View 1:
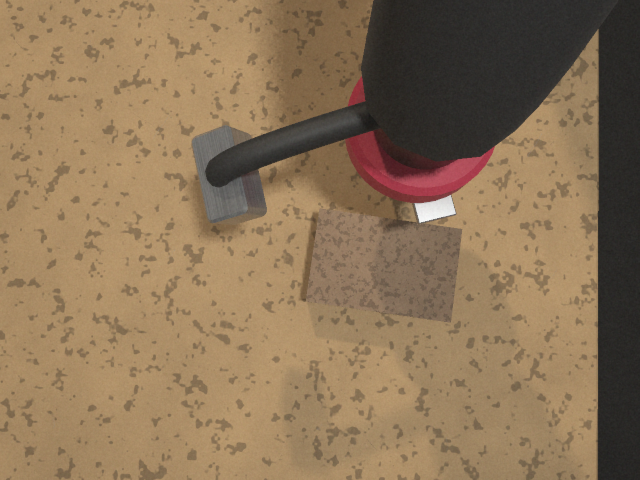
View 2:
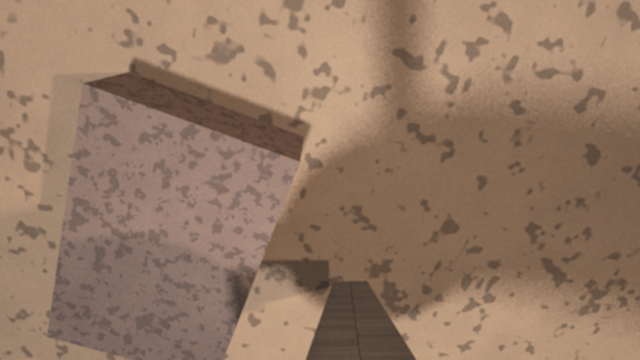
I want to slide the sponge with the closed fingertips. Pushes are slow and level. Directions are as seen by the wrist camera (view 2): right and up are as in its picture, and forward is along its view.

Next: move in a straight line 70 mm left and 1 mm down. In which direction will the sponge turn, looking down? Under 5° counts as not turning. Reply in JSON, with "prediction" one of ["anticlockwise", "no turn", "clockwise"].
{"prediction": "clockwise"}
